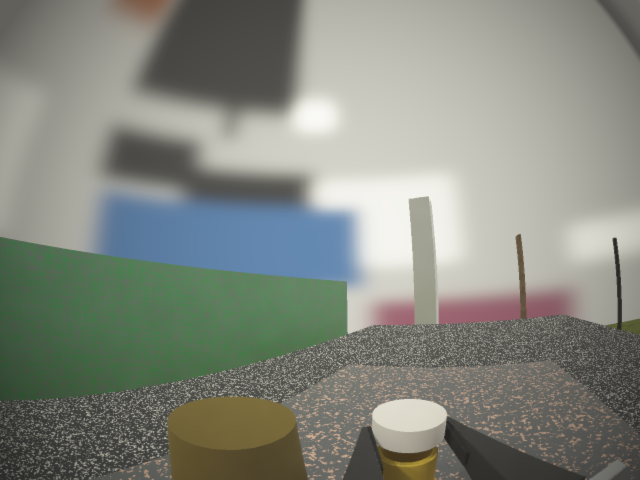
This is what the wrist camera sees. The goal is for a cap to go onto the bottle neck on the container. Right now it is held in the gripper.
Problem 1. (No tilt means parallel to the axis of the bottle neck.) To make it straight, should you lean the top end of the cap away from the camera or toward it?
away
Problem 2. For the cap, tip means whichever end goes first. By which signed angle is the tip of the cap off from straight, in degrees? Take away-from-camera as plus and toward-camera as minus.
+3°
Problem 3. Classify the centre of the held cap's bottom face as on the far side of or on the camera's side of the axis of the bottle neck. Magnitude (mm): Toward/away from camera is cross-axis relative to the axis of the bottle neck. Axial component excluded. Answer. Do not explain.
2.5 mm to the far side
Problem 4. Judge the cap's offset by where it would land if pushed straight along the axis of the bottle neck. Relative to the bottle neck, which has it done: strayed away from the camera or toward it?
away
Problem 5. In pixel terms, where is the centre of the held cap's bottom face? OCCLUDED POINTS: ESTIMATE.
(408, 433)
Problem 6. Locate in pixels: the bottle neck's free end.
(406, 449)
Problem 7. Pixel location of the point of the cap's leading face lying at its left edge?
(372, 432)
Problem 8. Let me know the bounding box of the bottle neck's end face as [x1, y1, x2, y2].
[376, 435, 436, 465]
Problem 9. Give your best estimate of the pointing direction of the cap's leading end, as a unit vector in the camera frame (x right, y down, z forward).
[0.01, 0.99, -0.12]
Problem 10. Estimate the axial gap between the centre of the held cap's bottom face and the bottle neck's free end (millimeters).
7.2
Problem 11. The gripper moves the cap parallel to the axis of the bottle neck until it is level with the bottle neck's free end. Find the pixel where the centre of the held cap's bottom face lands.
(407, 446)
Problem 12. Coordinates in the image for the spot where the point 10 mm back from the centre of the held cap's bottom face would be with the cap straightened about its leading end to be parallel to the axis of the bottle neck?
(409, 415)
